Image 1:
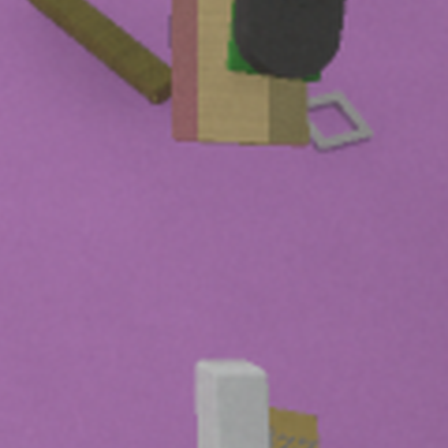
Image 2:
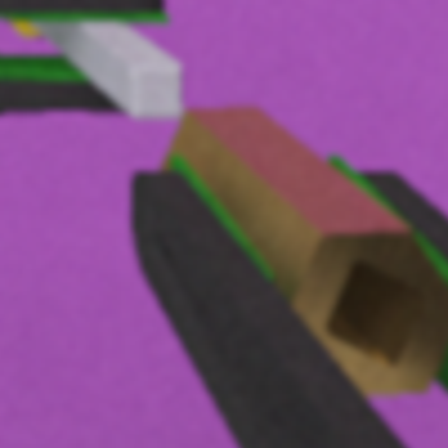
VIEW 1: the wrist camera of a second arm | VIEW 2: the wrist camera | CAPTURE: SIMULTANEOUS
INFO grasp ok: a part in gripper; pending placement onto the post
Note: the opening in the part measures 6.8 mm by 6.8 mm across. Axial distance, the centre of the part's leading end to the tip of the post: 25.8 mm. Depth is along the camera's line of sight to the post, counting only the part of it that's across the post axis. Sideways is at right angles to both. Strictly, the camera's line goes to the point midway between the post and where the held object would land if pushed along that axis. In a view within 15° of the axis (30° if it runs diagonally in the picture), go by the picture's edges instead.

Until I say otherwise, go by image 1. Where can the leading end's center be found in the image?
[239, 143]

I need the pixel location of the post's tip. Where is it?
[230, 363]

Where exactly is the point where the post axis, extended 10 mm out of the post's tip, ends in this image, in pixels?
[227, 277]

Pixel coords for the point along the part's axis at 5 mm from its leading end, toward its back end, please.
[239, 101]

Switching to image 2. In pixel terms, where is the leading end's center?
[225, 170]

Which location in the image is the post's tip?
[159, 92]

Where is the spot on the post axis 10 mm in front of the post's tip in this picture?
[186, 114]

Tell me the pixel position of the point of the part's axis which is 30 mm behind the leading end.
[347, 287]

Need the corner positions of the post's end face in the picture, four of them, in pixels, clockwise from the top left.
[136, 69], [179, 69], [182, 115], [138, 115]

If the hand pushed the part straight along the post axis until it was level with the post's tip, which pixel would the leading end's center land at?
[150, 106]

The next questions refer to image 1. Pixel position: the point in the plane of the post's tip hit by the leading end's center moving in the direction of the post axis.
[247, 365]

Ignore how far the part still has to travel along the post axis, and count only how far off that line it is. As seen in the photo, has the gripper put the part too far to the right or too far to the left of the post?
It has put it too far to the right.

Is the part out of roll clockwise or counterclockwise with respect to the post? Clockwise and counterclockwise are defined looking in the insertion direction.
Clockwise

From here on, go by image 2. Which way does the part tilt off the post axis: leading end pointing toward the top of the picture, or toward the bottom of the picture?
Up
